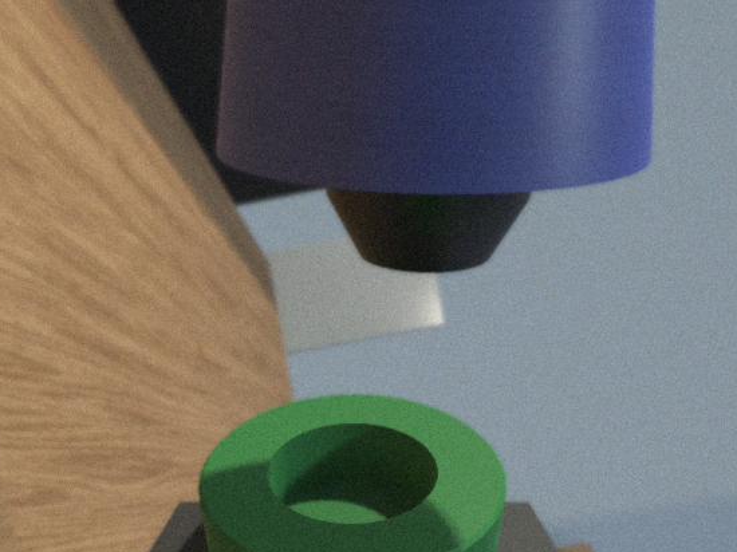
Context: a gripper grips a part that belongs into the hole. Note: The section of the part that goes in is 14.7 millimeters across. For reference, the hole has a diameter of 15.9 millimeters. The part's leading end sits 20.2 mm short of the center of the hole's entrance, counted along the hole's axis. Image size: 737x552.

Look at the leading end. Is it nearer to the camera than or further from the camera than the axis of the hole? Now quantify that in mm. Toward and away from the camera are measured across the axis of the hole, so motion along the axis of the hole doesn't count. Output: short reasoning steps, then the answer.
Leading end at [424, 252], hole at [352, 468]
Gap along the axis ≈ 20.2 mm
Pushed straight in, it lands at [413, 468]
Its miss has a component of 1.3 px further from the camera
Scale that way ≈ 6.28 px/mm
Offset = 1.3 / 6.28 = 0.2 mm
Answer: 0.2 mm further

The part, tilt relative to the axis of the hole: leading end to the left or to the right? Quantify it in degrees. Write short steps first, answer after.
Leading end at [424, 252]
10 mm back along its center line: [431, 102]
If it were straight, that would be at [432, 103]
The difference has a component of 0.0 px to the right
At about 14.88 px/mm, that's 0.0 / 14.88 = 0.0 mm
Its rear end leans asin(0.0 / 10) = 0° that way
Answer: 0°

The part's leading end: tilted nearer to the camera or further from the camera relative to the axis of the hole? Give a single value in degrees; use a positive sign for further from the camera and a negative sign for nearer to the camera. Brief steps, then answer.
If it were straight, the part would be seen about 71° from end-on
It's seen about 74° from end-on
Its rear end leans 74 - 71 = 3° further from the camera, so its leading end points nearer to the camera
Answer: -3
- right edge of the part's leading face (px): [490, 253]
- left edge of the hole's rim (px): [268, 467]
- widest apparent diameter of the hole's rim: 171 px
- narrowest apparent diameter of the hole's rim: 100 px
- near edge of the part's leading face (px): [427, 273]
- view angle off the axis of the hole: 54°
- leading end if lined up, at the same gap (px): [349, 252]
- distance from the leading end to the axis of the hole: 5.7 mm
